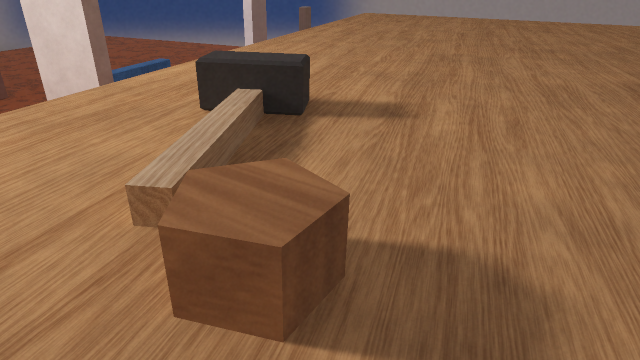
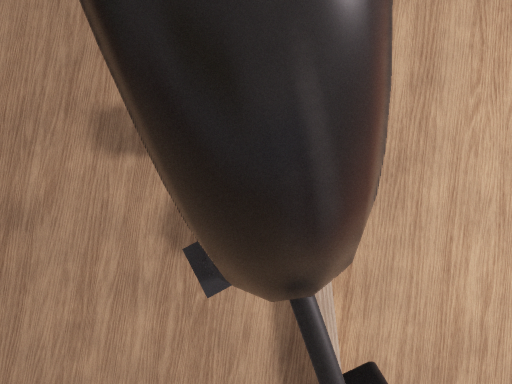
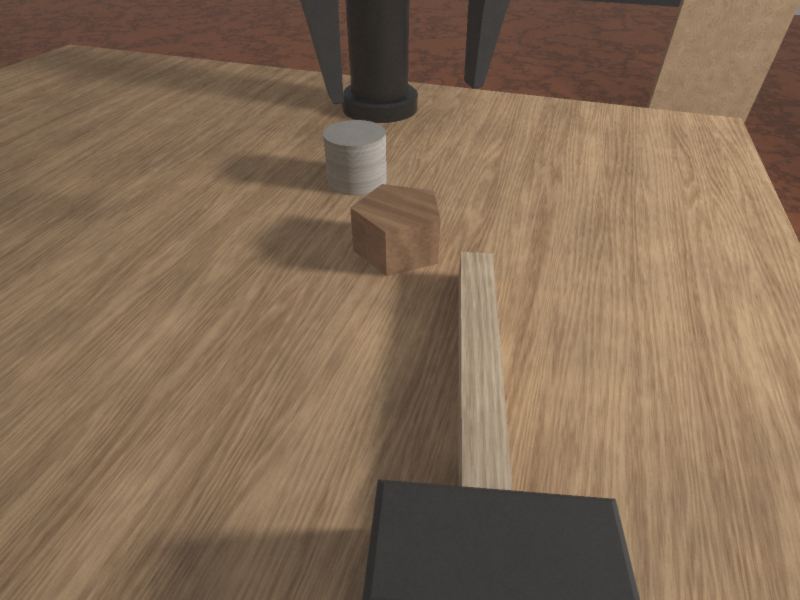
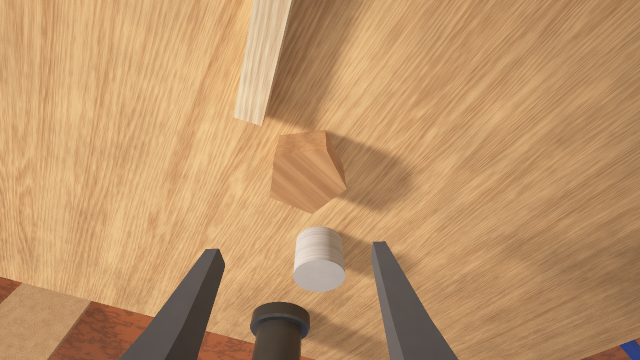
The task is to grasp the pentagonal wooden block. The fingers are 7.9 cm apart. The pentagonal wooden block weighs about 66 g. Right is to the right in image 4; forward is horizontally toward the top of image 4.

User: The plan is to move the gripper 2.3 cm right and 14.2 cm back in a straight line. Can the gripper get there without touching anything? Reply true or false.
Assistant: true
